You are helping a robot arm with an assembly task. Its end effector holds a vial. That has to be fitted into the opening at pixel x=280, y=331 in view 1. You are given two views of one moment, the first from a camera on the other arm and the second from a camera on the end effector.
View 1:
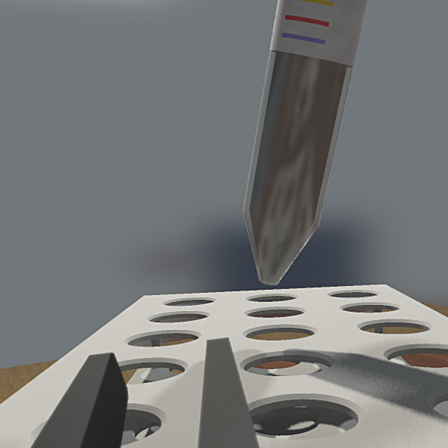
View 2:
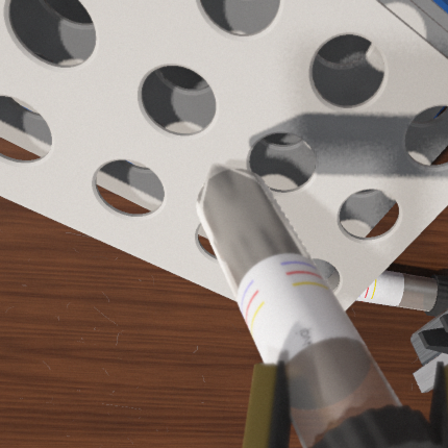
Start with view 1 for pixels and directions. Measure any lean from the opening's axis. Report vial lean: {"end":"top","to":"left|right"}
{"end":"top","to":"right"}

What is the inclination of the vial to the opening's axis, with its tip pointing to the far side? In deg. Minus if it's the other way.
13.1

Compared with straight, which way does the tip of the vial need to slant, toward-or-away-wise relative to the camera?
Toward the camera

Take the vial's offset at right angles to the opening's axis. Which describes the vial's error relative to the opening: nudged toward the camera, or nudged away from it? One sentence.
It's nudged toward the camera.
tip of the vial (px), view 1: x=268, y=281
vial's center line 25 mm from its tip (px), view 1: x=284, y=200
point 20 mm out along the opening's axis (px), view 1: x=277, y=272
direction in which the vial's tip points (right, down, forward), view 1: [-0.19, 0.92, 0.35]
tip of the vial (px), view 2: x=216, y=170
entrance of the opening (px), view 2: x=178, y=103
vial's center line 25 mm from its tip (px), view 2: x=238, y=212
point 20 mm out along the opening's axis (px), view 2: x=172, y=136
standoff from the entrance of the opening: 19.0 mm
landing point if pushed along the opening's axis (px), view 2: x=220, y=139
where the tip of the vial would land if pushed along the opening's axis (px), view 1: x=271, y=343

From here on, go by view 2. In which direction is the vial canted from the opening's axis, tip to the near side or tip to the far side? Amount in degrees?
far side, 7.5°

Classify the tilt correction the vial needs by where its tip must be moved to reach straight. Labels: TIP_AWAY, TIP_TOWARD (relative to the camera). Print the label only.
TIP_TOWARD
